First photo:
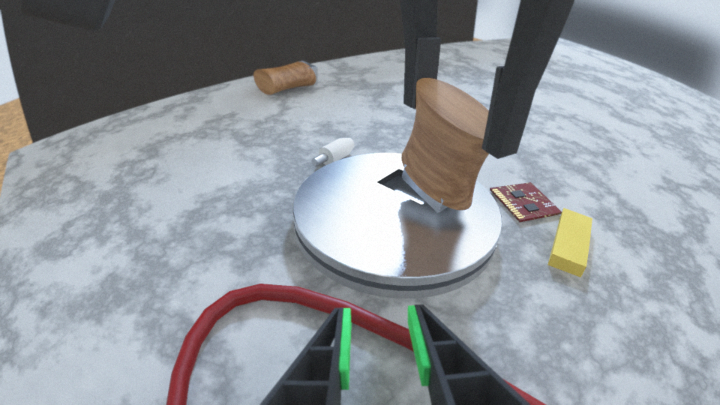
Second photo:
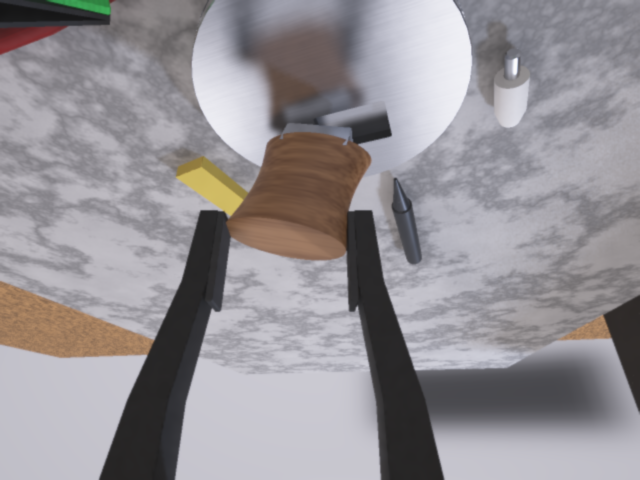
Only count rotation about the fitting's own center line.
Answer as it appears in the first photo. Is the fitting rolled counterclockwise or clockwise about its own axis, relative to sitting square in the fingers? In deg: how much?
Counterclockwise, 6.9 degrees

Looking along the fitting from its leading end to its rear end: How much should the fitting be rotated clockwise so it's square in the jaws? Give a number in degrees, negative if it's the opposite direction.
-6.9

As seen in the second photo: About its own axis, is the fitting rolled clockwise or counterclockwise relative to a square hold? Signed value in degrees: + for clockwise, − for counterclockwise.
-6.9
